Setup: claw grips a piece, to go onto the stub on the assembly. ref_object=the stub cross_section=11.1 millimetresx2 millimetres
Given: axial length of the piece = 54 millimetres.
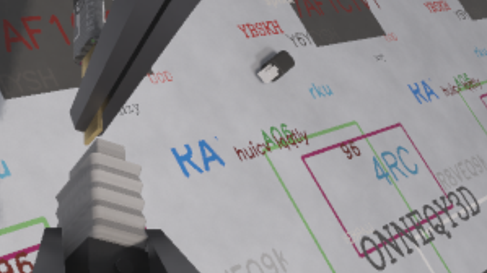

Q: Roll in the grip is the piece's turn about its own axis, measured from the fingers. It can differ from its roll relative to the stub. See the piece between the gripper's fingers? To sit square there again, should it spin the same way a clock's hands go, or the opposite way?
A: It should spin the opposite way to a clock's hands, by 24°.

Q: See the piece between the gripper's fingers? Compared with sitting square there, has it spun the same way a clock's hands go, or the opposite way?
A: It has spun the same way as a clock's hands, by 24°.

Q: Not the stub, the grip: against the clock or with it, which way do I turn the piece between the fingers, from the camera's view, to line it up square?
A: against

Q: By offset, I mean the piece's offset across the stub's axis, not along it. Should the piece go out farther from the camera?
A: Yes

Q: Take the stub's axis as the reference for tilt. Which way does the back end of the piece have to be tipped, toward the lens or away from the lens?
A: Away from the lens
